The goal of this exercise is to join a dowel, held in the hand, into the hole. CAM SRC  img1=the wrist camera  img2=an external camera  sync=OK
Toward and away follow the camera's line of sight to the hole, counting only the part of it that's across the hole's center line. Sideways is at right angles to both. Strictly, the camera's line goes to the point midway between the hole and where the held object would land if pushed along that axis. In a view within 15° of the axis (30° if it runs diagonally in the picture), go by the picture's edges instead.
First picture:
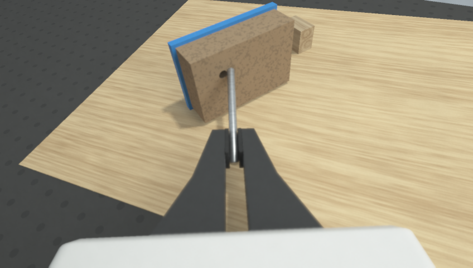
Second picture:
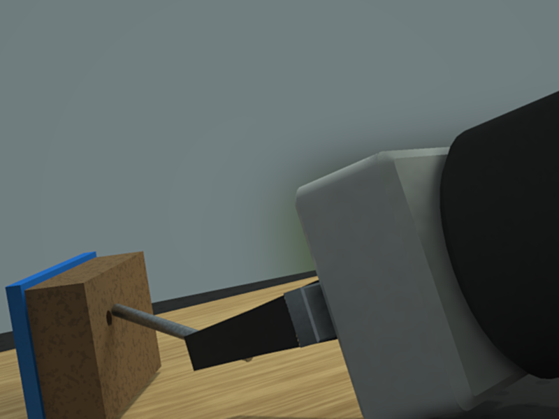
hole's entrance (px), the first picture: (223, 74)
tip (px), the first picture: (230, 69)
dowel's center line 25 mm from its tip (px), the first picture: (232, 105)
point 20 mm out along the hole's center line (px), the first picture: (241, 92)
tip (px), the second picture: (115, 309)
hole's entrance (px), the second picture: (109, 318)
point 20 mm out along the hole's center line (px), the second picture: (165, 311)
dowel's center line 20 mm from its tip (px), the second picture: (157, 323)
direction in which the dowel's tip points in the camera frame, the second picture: [-0.79, -0.17, 0.59]
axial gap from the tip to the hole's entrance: 0.12 cm
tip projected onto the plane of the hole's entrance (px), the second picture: (112, 310)
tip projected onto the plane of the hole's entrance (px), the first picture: (229, 68)

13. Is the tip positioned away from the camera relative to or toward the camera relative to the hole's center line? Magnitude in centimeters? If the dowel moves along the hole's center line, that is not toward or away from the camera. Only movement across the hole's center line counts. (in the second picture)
away, 0.44 cm

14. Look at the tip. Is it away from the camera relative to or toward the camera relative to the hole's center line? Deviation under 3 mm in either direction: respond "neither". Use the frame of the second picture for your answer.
away

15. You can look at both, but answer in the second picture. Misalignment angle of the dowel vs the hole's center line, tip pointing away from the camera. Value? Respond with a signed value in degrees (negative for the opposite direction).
28.9

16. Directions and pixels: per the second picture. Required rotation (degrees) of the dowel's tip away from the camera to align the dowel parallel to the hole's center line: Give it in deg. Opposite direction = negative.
-28.9

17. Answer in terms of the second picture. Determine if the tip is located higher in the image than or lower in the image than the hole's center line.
higher

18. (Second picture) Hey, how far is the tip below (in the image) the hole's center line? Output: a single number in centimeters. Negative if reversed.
-0.28

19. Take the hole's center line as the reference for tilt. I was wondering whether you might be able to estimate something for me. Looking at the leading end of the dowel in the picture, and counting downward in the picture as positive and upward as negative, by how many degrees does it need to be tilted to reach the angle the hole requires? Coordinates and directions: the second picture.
+18.4°

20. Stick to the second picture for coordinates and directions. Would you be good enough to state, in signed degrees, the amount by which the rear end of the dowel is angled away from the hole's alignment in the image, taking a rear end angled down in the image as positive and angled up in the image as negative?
+18.4°
